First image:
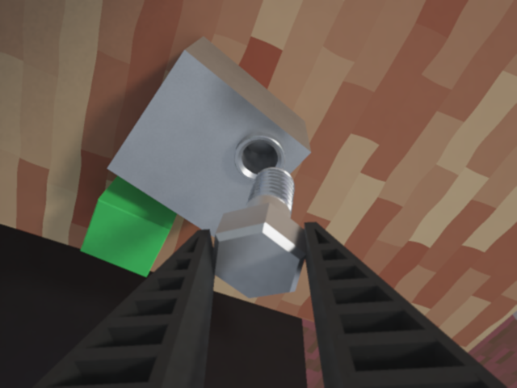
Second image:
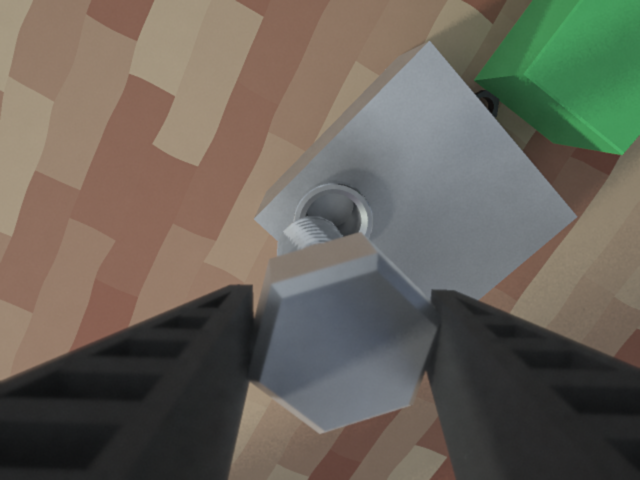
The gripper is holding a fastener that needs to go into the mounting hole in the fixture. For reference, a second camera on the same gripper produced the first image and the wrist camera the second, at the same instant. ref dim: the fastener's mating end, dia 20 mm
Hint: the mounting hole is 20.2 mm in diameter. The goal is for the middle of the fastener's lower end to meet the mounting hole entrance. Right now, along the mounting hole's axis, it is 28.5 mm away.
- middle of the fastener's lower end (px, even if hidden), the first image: (274, 184)
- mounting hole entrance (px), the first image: (259, 160)
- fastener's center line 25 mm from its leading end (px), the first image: (267, 214)
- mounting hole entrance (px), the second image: (333, 223)
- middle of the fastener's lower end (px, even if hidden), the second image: (310, 248)
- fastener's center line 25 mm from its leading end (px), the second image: (322, 281)
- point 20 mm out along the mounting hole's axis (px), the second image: (337, 239)
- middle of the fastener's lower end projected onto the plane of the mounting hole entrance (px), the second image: (310, 222)
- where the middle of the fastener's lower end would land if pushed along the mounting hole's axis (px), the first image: (274, 159)
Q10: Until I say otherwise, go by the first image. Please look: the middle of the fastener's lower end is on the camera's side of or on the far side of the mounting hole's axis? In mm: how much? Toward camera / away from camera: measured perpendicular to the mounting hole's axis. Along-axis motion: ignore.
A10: 1.0 mm to the camera's side
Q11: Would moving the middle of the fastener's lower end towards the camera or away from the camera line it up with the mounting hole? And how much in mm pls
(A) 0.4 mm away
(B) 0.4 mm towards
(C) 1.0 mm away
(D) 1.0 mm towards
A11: C
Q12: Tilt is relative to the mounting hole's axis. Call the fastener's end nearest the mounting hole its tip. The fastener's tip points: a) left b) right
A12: b
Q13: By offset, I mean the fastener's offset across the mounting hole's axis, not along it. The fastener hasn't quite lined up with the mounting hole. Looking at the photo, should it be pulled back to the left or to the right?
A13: It should be pulled back to the left.
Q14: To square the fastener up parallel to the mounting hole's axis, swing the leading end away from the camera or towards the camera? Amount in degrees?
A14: 1° away
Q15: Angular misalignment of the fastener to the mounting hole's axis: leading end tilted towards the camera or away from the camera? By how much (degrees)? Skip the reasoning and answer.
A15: 1° towards
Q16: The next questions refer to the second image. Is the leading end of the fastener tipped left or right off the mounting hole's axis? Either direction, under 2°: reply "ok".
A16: left
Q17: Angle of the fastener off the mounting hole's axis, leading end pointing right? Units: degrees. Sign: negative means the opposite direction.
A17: -6
